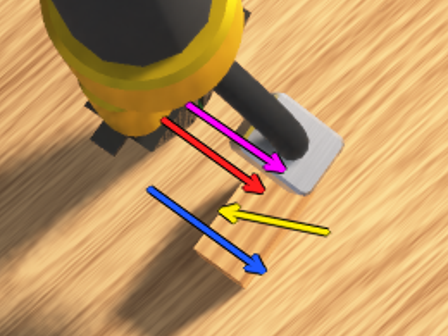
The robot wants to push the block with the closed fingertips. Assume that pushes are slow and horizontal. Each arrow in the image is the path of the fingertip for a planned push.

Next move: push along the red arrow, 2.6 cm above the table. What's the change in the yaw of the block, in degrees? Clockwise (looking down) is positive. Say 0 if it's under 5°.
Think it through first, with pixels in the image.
The push goes from (163, 120) to (261, 190).
In the image, it goes mostly right.
The center of mass is at (255, 221).
The push's line passes above the center of mass.
Pushing right, above the center of mass, turns it clockwise.
Answer: 16
